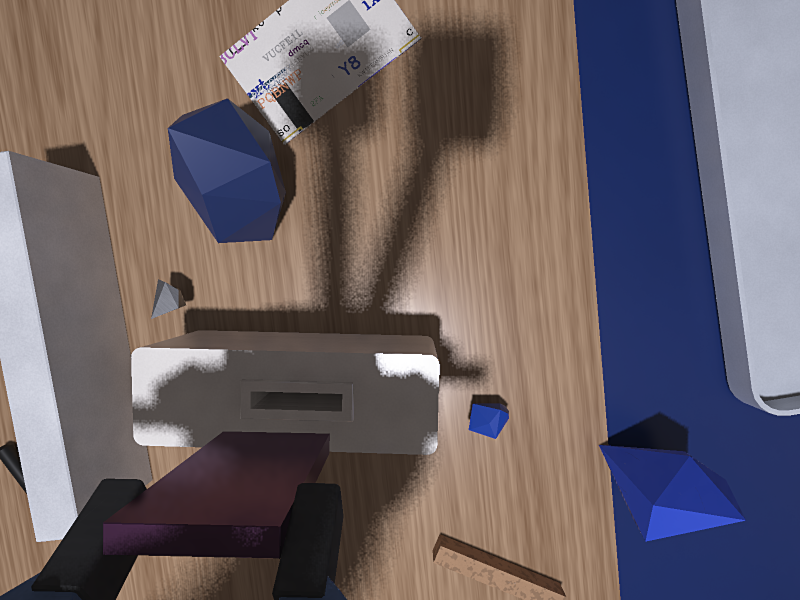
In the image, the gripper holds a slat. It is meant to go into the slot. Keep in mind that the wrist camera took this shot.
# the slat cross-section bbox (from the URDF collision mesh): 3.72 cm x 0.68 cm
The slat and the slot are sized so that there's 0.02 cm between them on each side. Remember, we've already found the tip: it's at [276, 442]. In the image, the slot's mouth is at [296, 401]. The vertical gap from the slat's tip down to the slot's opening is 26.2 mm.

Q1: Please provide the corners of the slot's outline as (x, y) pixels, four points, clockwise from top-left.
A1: [250, 391], [342, 393], [342, 411], [250, 408]
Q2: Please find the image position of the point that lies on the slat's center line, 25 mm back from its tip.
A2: [251, 471]
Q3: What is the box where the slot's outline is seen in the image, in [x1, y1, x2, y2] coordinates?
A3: [250, 391, 342, 411]
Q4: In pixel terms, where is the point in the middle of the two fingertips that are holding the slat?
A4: [226, 498]
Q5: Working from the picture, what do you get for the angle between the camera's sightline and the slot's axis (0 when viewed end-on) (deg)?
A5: 23
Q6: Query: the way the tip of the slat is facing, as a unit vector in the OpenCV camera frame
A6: [0.01, -0.01, 1.00]
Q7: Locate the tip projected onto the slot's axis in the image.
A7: [275, 424]
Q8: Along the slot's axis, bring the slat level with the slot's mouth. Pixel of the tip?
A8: [296, 416]
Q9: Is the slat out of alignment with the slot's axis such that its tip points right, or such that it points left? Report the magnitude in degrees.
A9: 1° left
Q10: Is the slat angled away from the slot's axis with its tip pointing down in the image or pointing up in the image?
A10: down
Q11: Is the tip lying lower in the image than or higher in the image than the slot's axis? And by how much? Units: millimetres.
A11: 6 mm lower
